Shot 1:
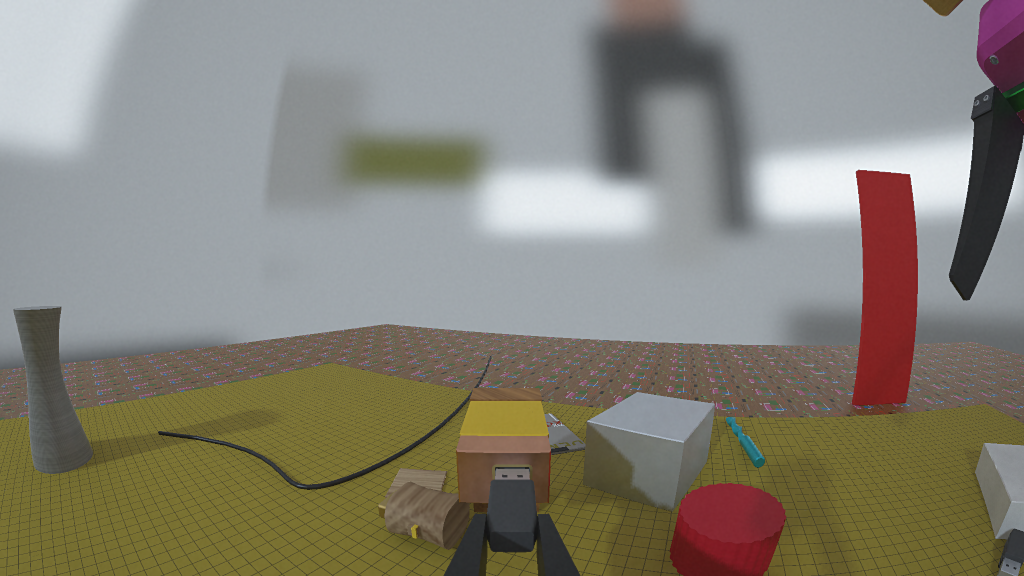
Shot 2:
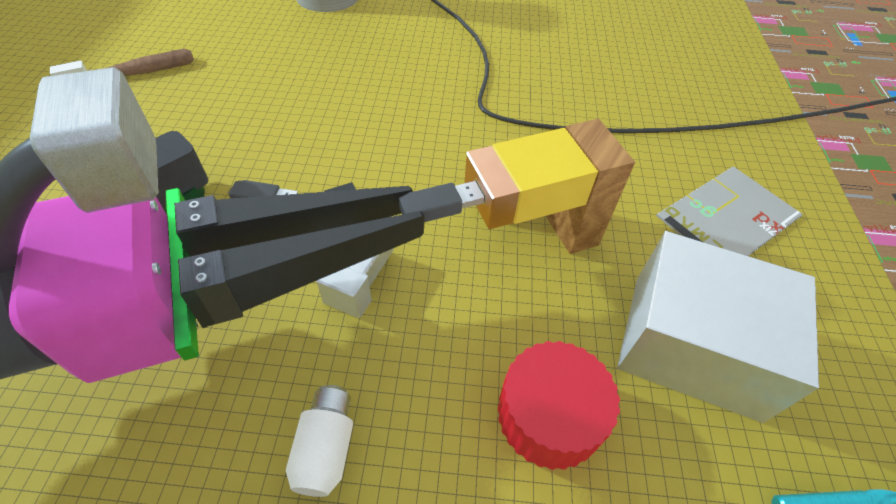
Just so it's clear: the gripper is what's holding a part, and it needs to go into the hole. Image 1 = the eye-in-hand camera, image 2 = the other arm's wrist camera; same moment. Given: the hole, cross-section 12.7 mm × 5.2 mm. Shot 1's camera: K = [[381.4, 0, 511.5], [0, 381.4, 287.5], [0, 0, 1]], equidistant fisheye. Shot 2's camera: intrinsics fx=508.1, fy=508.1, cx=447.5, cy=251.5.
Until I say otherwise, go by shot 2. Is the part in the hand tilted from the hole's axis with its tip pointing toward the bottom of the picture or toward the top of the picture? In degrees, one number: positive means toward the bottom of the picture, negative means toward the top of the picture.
0.2
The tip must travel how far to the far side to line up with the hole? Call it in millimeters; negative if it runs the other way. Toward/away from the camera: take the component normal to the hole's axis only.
-0.2
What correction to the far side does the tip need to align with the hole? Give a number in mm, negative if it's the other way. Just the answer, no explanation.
-0.2
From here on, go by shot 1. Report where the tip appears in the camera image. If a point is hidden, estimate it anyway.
[512, 473]
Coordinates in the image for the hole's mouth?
[512, 472]
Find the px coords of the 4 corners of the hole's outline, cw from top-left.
[494, 466], [529, 466], [529, 478], [494, 478]
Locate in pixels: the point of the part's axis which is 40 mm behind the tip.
[511, 541]
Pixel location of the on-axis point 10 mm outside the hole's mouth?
[512, 486]
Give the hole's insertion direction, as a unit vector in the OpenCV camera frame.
[0.00, -0.02, 1.00]
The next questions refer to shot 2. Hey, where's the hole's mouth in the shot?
[480, 191]
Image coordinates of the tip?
[479, 191]
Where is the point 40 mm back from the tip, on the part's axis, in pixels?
[403, 210]
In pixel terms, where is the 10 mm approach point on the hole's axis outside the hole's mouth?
[461, 196]
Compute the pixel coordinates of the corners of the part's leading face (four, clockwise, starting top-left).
[475, 180], [484, 197], [483, 203], [474, 186]
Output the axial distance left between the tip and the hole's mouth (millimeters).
0.2 mm
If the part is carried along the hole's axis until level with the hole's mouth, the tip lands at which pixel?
[480, 191]
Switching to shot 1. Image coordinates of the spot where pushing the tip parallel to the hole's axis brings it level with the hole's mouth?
[512, 473]
